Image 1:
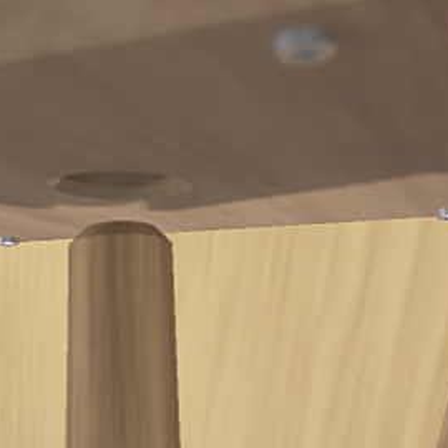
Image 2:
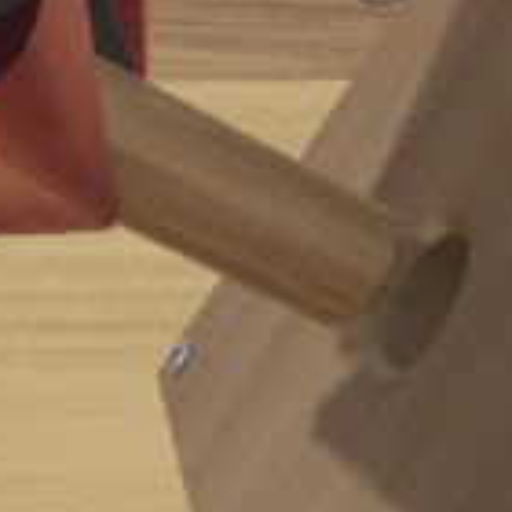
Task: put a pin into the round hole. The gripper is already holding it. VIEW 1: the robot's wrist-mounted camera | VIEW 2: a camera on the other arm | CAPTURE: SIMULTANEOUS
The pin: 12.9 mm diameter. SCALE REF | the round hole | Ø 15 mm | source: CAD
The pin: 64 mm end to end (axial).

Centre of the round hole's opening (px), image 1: (121, 186)
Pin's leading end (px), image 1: (120, 228)
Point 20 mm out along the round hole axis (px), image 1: (117, 355)
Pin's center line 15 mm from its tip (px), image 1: (122, 357)
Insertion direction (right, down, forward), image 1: [0.02, -0.93, 0.37]
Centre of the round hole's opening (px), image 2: (415, 295)
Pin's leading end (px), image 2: (371, 274)
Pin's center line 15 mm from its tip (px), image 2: (245, 210)
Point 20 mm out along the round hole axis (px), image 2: (242, 212)
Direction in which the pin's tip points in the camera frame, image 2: [0.72, 0.45, 0.53]
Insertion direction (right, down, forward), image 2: [0.76, 0.44, 0.47]
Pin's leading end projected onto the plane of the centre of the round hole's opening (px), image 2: (415, 295)
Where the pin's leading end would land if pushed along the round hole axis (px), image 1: (121, 186)

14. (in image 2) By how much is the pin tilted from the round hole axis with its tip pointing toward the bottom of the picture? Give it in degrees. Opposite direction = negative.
1

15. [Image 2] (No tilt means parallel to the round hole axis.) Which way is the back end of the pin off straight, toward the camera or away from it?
Toward the camera, by 4°.

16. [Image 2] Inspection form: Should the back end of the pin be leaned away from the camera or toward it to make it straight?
The back end should be leaned 4° away from the camera.

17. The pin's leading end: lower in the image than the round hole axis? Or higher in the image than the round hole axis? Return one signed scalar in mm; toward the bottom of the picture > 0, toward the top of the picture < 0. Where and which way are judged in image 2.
0
